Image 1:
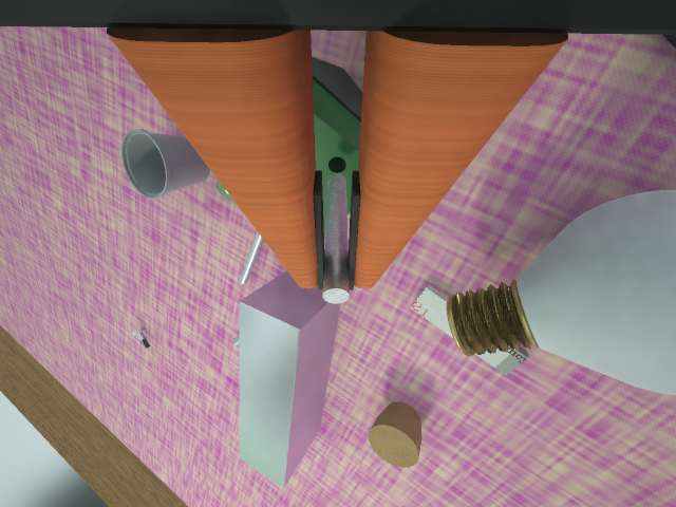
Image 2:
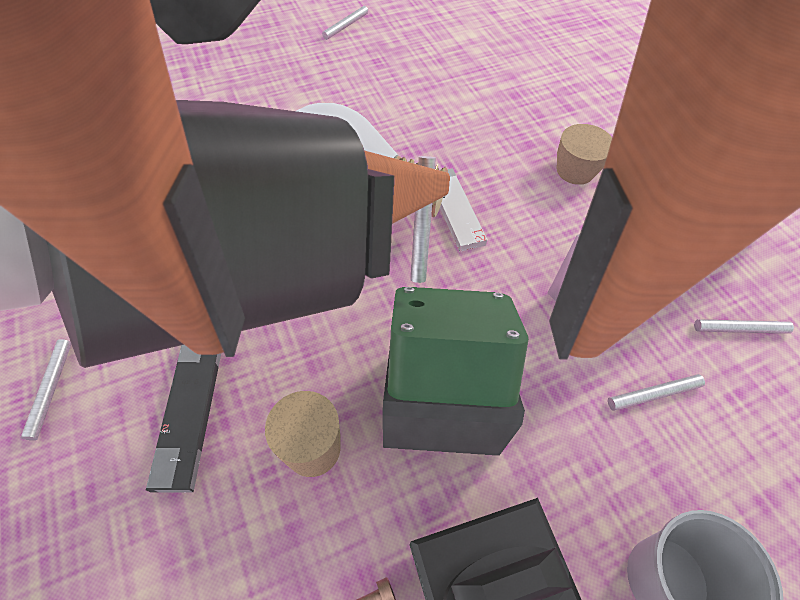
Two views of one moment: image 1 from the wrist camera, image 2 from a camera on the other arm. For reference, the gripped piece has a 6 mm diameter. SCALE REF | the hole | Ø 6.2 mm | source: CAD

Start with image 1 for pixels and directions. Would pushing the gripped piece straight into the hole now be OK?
Yes. It's lined up and straight, so guide it straight in.

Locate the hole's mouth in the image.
(337, 165)

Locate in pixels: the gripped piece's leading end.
(337, 181)

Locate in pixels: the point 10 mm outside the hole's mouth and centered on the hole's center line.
(337, 181)

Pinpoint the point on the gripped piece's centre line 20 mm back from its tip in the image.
(336, 222)

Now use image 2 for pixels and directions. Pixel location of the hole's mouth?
(416, 303)

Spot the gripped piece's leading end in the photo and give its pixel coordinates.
(418, 280)

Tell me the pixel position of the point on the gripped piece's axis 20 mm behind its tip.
(422, 227)

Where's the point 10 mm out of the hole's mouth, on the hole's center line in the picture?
(418, 279)

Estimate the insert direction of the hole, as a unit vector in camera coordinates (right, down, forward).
[-0.05, 0.92, 0.38]

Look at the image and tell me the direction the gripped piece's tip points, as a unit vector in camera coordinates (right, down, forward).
[-0.06, 0.92, 0.38]

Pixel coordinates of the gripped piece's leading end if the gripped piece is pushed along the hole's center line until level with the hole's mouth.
(416, 303)

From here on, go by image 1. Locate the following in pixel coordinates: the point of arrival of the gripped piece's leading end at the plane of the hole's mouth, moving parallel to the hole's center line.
(337, 164)
